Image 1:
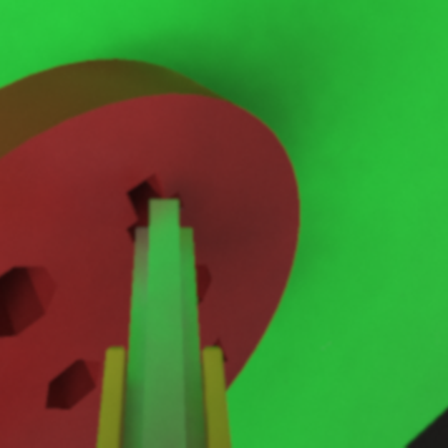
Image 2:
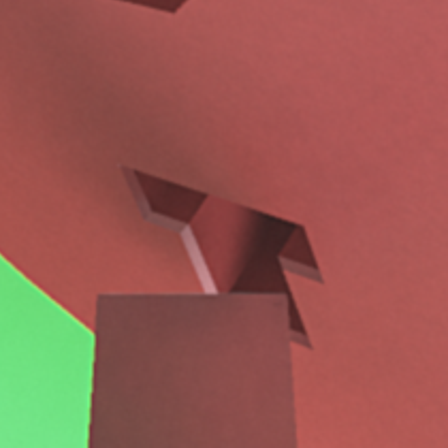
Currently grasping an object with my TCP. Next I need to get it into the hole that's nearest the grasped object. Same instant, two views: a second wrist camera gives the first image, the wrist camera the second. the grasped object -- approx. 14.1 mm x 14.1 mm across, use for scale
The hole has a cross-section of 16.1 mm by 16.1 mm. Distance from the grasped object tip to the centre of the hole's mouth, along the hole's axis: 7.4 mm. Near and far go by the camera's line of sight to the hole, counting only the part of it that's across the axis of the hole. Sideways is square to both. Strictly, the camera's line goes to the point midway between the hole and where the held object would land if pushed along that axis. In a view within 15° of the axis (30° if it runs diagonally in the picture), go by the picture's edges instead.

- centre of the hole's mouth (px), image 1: (151, 205)
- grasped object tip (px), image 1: (164, 217)
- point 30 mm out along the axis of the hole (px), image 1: (221, 282)
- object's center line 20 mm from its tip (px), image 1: (164, 295)
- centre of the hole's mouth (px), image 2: (235, 264)
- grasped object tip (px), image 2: (191, 350)
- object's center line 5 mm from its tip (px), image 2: (191, 407)
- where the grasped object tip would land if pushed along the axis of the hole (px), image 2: (240, 275)
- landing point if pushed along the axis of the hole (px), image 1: (149, 201)

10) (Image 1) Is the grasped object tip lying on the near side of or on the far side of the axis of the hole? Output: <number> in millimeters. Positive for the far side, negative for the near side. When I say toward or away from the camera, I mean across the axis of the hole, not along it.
-1.3

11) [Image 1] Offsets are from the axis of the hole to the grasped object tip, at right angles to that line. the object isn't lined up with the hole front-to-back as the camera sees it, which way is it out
forward, toward the camera

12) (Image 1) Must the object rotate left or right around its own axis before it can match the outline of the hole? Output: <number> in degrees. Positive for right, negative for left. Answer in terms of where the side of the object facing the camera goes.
-15

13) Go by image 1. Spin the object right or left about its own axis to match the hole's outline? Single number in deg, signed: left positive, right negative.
15

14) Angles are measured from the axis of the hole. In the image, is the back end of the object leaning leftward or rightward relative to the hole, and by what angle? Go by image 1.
Leftward, 33°

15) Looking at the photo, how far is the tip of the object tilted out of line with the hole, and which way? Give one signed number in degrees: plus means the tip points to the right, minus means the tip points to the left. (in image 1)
33°
